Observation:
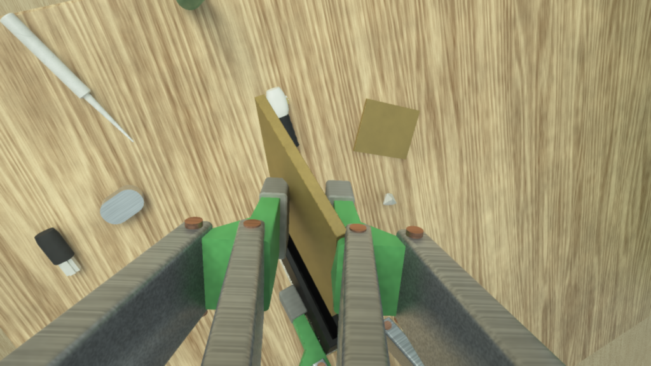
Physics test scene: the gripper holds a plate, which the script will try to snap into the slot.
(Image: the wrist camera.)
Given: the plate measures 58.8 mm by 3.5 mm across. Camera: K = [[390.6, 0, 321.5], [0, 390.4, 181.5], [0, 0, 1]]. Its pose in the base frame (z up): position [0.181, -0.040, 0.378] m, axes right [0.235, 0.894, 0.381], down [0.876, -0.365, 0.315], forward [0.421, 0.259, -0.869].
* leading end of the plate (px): (304, 255)
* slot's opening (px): (308, 280)
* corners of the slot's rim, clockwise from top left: (279, 232), (288, 228), (341, 335), (332, 339)
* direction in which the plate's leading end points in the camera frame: [0.00, 0.57, 0.82]
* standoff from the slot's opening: 25.7 mm
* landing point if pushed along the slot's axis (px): (304, 272)
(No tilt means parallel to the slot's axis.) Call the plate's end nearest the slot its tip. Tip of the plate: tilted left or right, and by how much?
Right by 3°
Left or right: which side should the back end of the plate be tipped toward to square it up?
Right
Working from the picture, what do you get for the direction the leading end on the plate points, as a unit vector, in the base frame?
[0.85, 0.01, -0.53]
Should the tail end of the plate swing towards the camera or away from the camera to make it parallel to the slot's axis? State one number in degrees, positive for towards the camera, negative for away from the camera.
5
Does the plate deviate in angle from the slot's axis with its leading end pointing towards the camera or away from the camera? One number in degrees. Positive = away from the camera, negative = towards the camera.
-5
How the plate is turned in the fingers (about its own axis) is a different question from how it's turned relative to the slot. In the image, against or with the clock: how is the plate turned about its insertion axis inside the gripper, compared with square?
against the clock
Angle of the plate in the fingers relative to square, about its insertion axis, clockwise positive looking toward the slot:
-28°
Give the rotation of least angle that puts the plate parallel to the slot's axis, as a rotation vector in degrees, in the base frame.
[0, 6, 0]
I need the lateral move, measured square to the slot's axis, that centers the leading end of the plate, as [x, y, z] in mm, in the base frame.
[3.1, 0.3, 3.9]
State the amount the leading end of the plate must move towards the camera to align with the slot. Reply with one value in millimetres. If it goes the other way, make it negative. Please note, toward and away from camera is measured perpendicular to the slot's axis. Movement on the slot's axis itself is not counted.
4.2
